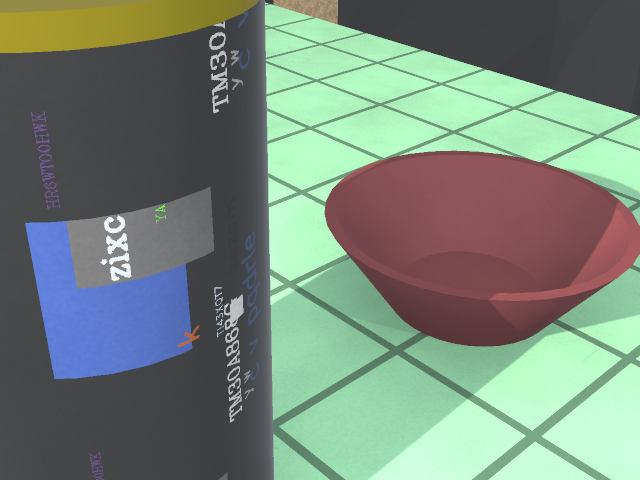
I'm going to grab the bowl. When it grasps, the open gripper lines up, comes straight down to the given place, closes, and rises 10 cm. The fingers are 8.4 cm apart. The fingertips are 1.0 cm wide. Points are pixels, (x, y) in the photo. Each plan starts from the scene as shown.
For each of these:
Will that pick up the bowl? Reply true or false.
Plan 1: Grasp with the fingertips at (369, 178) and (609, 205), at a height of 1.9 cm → false
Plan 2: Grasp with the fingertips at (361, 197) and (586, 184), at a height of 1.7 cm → false
